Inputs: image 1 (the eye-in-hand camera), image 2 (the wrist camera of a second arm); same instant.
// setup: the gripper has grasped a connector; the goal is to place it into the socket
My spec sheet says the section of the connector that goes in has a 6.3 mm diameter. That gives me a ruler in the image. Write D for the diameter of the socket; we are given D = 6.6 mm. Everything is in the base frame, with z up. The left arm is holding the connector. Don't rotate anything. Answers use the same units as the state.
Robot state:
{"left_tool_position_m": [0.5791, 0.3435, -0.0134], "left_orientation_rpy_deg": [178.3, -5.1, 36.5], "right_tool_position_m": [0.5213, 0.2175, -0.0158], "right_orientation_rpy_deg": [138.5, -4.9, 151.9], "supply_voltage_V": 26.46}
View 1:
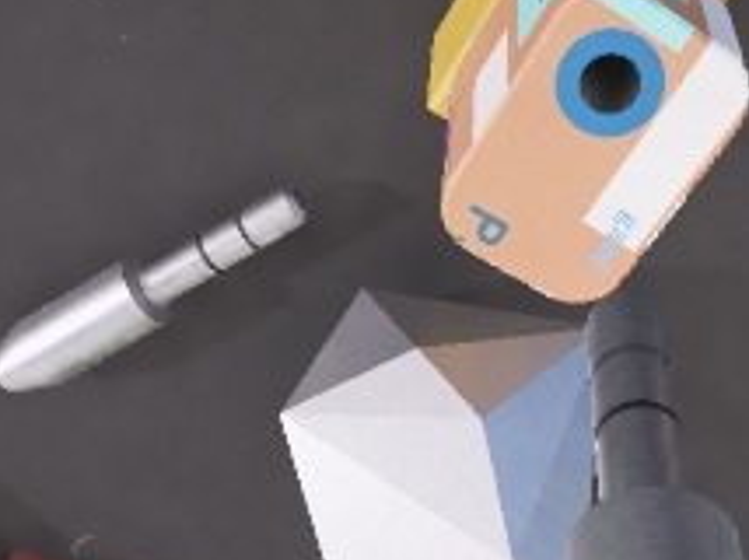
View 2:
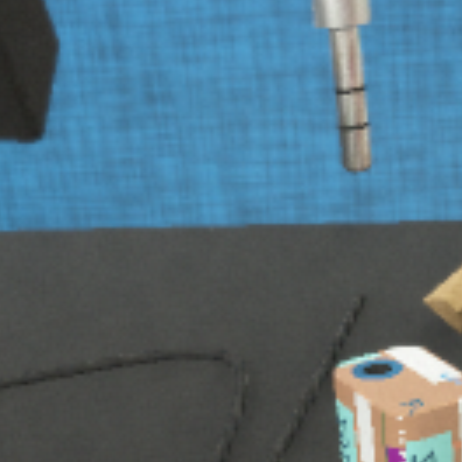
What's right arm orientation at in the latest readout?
[138.5, -4.9, 151.9]

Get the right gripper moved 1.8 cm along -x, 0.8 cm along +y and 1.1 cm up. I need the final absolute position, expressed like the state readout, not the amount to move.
[0.5033, 0.2255, -0.0048]
